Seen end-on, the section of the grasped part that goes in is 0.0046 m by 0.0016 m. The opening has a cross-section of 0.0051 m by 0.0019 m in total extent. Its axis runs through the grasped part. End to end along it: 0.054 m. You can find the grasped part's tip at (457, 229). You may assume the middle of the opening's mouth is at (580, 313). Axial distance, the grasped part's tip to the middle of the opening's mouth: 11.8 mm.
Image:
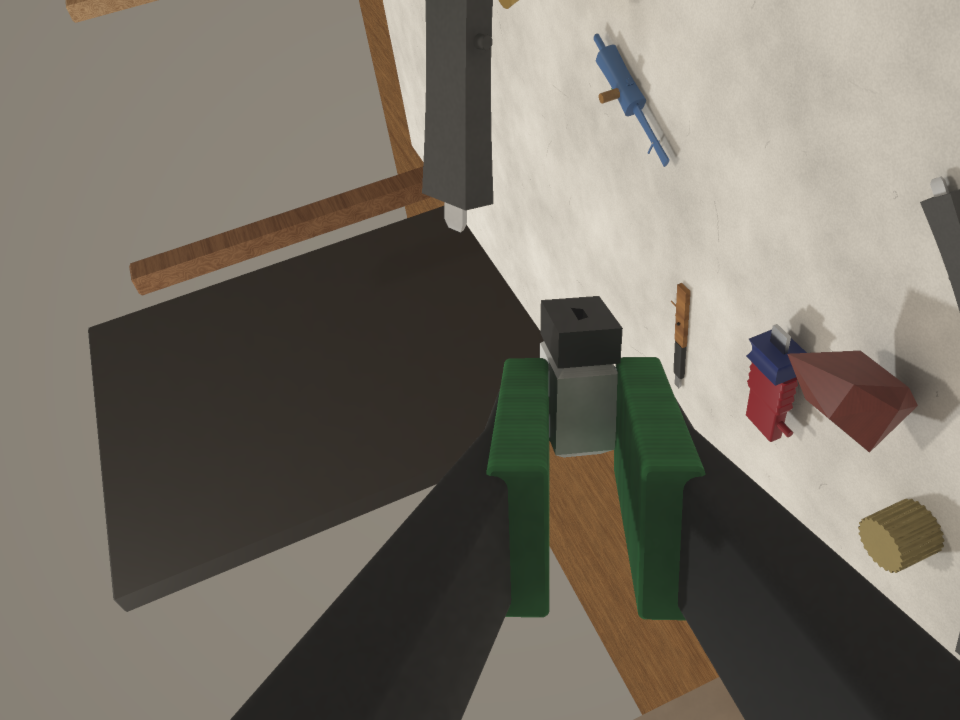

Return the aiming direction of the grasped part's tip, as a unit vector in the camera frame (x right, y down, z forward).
[-0.02, 0.88, 0.47]

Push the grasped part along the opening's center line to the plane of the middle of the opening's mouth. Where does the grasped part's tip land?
(459, 296)

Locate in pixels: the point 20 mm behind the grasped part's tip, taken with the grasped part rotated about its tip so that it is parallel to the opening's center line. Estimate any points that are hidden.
(452, 101)

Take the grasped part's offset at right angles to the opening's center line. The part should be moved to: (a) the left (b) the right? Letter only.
b

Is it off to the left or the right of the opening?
left

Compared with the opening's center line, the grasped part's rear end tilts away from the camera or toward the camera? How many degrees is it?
1.3° toward

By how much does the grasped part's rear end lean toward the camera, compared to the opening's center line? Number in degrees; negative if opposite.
1.3

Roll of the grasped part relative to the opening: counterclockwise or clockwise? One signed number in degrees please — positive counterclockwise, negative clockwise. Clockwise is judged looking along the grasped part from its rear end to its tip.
31.6

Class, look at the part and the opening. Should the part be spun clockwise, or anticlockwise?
clockwise

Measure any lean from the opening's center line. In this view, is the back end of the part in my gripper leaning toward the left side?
No

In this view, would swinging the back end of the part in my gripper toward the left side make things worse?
No

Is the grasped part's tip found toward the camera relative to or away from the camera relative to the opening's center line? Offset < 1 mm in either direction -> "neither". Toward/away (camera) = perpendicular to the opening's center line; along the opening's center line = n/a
Away

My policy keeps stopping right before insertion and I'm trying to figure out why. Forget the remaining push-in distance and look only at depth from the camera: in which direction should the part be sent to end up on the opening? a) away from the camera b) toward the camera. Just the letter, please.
b
